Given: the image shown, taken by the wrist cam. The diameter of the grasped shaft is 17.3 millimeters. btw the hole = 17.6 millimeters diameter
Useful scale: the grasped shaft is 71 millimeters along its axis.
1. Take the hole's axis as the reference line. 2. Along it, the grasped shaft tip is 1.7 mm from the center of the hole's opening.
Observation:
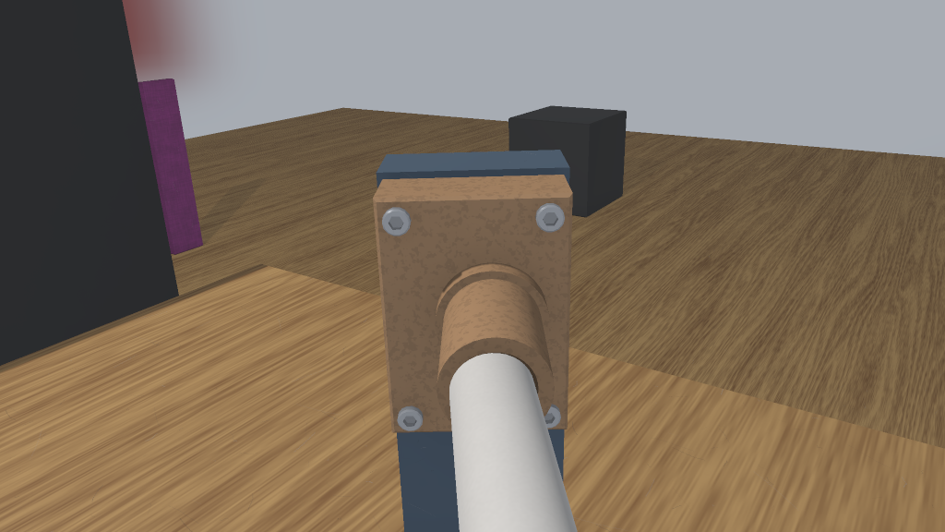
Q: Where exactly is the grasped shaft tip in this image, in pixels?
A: (492, 390)
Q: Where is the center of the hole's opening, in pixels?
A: (495, 390)
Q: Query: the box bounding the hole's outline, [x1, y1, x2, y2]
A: [452, 352, 538, 426]
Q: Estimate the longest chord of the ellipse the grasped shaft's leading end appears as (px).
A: 85 px
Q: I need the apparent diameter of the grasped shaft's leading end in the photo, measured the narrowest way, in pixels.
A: 73 px
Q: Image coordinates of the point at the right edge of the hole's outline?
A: (538, 388)
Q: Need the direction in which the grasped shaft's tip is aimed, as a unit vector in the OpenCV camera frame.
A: [-0.07, -0.37, 0.93]
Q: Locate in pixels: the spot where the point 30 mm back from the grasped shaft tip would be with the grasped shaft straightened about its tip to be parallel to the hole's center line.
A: (495, 488)
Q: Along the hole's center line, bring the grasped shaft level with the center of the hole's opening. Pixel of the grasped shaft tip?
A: (491, 386)
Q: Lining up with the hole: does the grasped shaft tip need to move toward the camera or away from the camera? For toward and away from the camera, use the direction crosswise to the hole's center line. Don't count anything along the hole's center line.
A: away
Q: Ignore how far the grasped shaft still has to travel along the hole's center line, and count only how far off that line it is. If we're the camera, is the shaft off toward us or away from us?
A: toward us
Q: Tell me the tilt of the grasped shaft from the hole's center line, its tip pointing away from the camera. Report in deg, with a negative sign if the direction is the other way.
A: -0.9
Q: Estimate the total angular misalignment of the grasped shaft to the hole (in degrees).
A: 4.4°
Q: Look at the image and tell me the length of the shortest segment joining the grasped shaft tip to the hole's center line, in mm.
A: 1.2 mm
